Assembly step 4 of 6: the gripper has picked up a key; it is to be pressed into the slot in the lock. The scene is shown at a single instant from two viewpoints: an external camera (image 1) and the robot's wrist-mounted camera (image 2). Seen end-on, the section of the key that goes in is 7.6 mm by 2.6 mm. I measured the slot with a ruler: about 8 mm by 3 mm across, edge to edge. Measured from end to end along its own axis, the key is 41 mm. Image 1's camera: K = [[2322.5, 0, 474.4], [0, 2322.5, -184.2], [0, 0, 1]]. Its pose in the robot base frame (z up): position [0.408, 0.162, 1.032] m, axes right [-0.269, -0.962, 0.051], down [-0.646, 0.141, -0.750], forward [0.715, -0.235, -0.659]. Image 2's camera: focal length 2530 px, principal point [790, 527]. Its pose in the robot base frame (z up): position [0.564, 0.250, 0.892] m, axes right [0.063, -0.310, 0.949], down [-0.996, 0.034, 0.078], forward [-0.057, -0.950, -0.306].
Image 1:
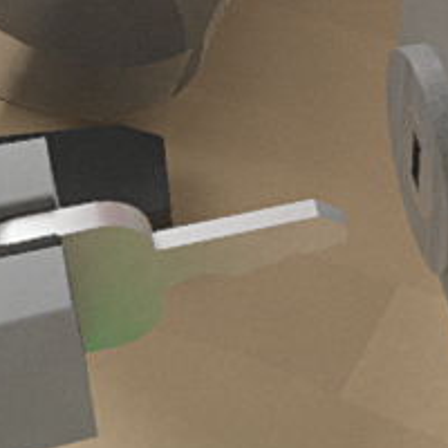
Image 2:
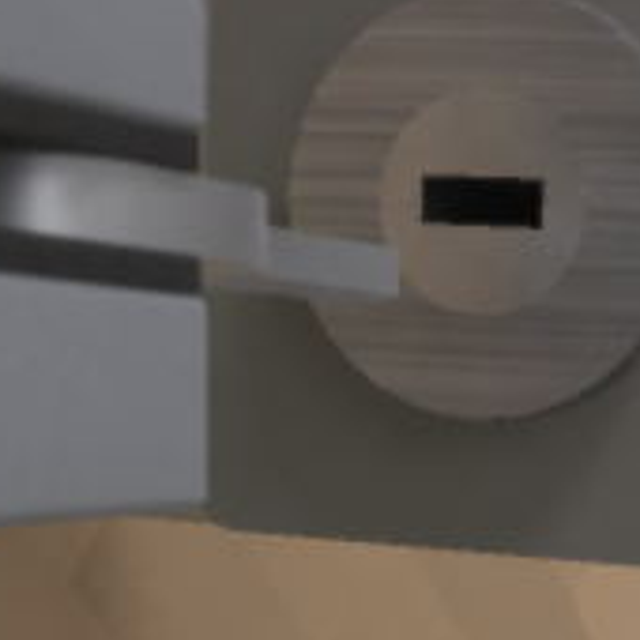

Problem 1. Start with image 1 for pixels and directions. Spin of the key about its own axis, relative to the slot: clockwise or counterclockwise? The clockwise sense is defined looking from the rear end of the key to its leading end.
Counterclockwise
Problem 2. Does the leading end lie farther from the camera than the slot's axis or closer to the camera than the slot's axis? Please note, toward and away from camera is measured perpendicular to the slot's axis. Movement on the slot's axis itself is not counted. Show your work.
Image 1: leading end at [344, 224], slot at [416, 161]
Image 2: leading end at [367, 279], slot at [482, 201]
Let g be the gap along the axis, d the offset away from image 1's camera, and s the offset downward in image 1
s ≈ 5.4 mm
In image 1 it looks 9.3 mm out along the axis: 0.98 g + 0.2 d = 9.3
In image 2 it looks 5.8 mm out along the axis: 0.43 g + 0.76 d + 0.49 s = 5.8
Solving: g = 9.8 mm, d = -1.4 mm
Answer: Closer
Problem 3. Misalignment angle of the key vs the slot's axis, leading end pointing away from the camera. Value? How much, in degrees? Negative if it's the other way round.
-4
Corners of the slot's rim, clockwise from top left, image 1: [413, 128], [421, 147], [418, 193], [411, 174]
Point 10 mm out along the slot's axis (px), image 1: [331, 178]
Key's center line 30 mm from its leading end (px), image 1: [78, 281]
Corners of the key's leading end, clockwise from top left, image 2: [350, 257], [385, 255], [385, 301], [350, 302]
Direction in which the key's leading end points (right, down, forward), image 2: [0.37, -0.01, 0.93]
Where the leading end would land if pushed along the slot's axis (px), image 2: [443, 284]
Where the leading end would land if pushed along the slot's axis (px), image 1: [427, 207]
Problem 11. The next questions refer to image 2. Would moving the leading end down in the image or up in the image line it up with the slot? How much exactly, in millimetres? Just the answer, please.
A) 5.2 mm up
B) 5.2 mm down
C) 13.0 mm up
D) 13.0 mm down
A
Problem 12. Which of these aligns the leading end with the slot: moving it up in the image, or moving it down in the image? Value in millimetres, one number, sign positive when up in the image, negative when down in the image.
5.2
